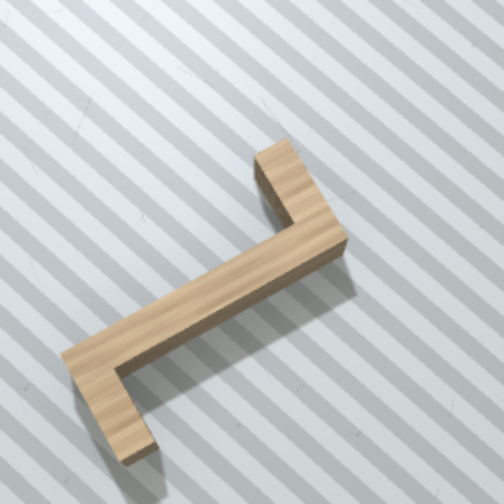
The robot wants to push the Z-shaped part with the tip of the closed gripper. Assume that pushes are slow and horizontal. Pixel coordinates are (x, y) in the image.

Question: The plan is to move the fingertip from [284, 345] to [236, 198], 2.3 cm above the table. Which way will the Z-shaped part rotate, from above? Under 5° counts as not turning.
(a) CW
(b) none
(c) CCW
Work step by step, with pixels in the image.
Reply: In the image, it goes mostly up.
The center of mass is at [206, 302]. Projected to the push's height, it's at [205, 298].
The push's line passes right of the center of mass.
Pushing up, right of the center of mass, turns it counterclockwise.
Answer: c
